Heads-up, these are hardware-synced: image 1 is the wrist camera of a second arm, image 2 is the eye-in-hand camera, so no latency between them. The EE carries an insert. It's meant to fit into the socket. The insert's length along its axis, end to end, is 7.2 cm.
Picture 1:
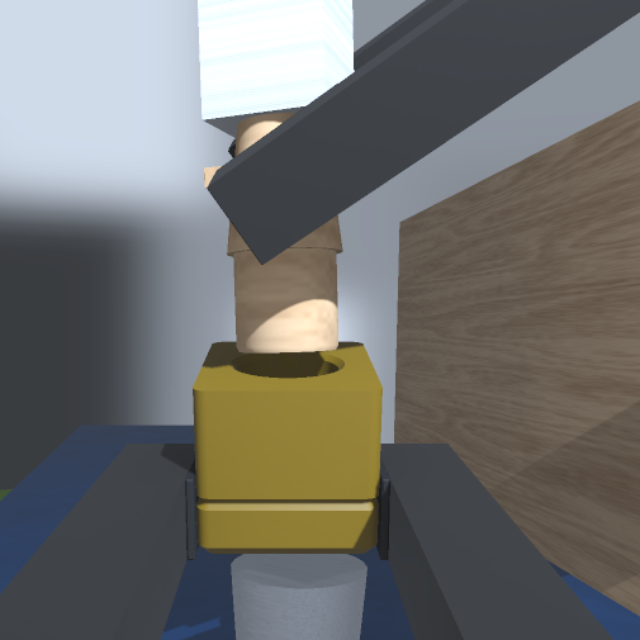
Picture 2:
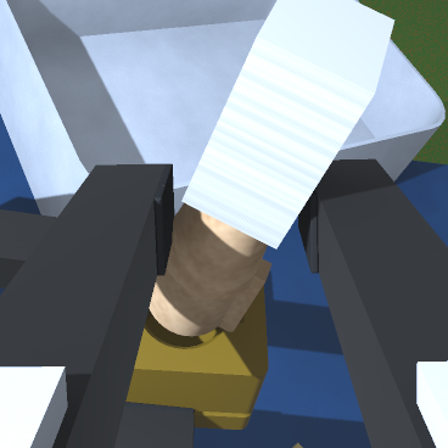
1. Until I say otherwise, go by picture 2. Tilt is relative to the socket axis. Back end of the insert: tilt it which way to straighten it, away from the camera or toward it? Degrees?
Toward the camera, 3°
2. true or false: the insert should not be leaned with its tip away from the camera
false
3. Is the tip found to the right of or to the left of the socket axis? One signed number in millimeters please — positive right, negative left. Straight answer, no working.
0.0
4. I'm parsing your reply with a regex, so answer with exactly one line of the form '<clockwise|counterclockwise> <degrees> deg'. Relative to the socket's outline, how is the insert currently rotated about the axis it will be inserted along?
clockwise 20 deg
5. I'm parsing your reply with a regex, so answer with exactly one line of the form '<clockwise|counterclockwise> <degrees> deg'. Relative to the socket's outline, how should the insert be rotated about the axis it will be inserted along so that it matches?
counterclockwise 20 deg
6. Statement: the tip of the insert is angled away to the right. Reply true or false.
false
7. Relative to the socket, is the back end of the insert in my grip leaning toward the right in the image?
Yes
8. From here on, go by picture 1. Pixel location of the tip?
[287, 350]
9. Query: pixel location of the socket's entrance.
[287, 363]
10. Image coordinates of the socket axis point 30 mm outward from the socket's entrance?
[287, 178]
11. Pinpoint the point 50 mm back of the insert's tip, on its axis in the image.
[279, 42]
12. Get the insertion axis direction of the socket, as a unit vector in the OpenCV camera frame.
[0.00, 0.96, 0.26]
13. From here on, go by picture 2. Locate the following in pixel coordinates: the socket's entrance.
[184, 304]
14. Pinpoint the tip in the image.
[185, 299]
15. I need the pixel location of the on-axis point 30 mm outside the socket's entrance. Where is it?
[200, 215]
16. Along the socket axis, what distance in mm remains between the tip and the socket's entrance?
2.2 mm
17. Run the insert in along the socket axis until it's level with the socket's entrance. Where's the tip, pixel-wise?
[184, 304]
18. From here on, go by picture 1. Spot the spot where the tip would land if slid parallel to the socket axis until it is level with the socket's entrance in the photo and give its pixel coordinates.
[287, 363]
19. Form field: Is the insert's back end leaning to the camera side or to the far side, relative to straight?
The back end leans 11° to the far side.
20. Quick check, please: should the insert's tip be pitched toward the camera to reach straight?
No
